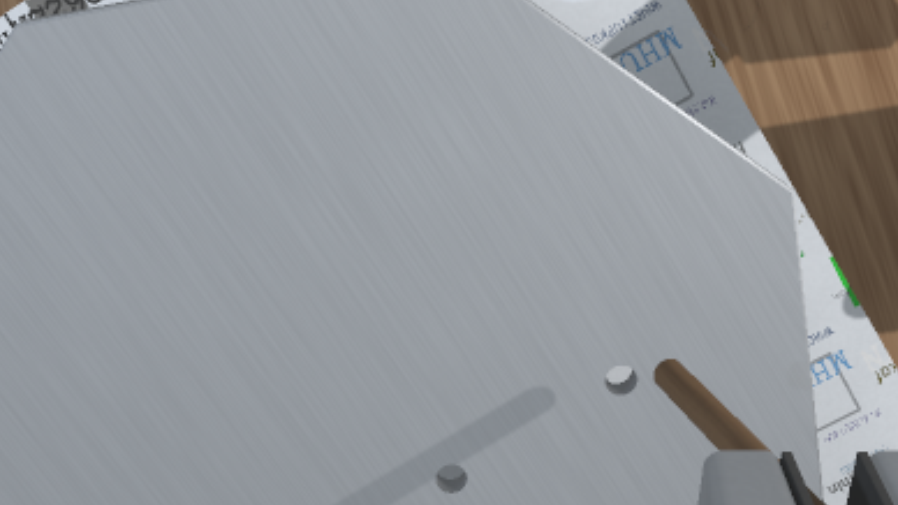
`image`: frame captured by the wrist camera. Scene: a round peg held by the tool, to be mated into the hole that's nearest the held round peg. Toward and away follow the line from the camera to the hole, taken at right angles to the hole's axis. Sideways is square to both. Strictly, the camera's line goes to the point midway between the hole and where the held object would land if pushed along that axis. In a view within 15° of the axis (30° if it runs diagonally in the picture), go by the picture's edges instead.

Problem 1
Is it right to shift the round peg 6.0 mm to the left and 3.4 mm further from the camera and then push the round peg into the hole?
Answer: Not yet. Tilt the round peg's tail end 9 degrees to the left and 5 degrees nearer to the camera, pivoting on its leading end. Then make that move, and guide it straight in.

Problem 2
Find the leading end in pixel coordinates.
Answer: (668, 373)

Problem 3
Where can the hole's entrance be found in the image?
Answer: (621, 380)

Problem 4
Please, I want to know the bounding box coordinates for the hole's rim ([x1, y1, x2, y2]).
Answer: [605, 365, 637, 395]

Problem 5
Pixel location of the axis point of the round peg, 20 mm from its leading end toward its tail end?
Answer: (733, 439)

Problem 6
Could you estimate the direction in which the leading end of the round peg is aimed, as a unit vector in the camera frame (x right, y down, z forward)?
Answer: [-0.18, -0.29, 0.94]

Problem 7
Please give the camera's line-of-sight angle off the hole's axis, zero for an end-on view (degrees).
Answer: 24 degrees

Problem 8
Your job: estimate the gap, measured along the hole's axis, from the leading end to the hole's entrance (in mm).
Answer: 11.5 mm

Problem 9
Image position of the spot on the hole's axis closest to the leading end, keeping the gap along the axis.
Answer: (635, 414)

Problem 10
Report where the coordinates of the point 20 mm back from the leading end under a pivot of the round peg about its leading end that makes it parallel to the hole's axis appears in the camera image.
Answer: (703, 440)

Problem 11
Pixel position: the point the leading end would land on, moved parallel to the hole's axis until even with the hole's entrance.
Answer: (651, 341)
